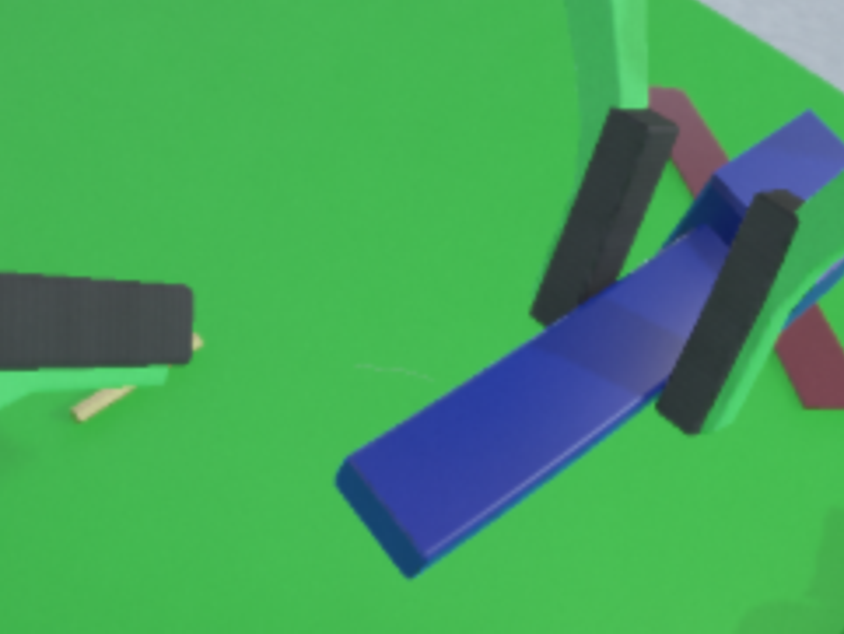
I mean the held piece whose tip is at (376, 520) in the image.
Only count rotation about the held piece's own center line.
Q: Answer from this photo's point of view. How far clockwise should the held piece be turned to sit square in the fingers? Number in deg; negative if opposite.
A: -18
